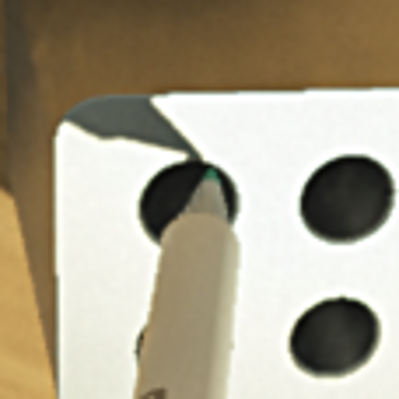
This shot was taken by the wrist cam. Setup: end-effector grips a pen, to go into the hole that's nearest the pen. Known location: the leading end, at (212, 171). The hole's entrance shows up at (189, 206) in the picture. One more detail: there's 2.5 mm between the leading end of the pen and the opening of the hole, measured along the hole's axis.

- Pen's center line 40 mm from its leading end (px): (188, 339)
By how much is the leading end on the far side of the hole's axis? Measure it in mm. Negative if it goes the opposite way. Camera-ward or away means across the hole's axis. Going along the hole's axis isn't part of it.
-4.6
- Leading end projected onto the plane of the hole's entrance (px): (208, 162)
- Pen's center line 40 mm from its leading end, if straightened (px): (286, 338)
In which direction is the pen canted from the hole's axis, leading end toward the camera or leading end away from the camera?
Away
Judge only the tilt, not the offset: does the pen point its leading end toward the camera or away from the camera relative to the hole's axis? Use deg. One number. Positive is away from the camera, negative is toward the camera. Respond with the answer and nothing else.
5
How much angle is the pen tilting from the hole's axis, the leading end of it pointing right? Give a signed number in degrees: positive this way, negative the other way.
13
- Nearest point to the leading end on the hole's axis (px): (193, 216)
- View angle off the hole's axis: 29 degrees
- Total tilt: 14 degrees
